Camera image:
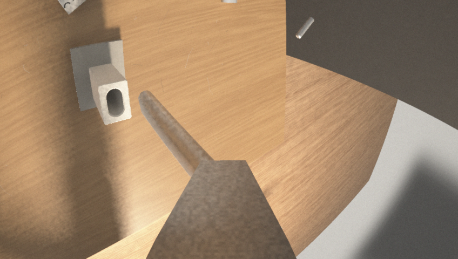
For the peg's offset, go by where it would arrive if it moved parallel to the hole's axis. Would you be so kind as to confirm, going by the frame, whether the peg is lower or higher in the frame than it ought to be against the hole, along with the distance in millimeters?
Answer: Higher, 1.5 mm
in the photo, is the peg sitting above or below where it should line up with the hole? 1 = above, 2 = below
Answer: 1
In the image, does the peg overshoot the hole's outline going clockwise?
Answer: No.
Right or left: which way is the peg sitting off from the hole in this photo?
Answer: right
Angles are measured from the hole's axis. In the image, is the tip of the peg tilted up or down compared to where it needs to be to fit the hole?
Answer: up
